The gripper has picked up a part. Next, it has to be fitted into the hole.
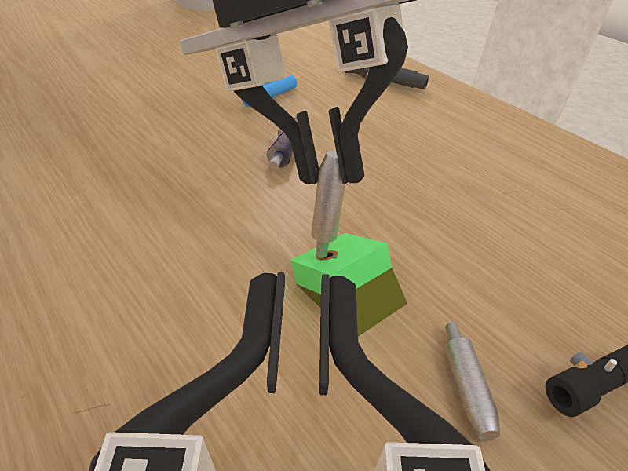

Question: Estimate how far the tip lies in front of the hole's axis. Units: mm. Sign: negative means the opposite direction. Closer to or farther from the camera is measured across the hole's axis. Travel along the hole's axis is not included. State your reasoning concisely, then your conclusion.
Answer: Tip at [321, 255], hole at [327, 255]
Gap along the axis ≈ 1.9 mm
Pushed straight in, it lands at [321, 259]
Its miss has a component of 3.1 px toward the viewer
Scale that way ≈ 0.87 px/mm
Offset = 3.1 / 0.87 = 3.6 mm
Answer: +3.6

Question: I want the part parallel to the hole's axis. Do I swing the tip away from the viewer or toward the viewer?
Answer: Toward

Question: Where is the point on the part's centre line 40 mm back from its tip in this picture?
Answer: [332, 175]

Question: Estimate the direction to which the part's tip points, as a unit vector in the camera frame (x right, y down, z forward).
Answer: [-0.11, 0.85, 0.52]

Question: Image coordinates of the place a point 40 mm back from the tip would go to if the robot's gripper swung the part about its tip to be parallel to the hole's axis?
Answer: [302, 171]
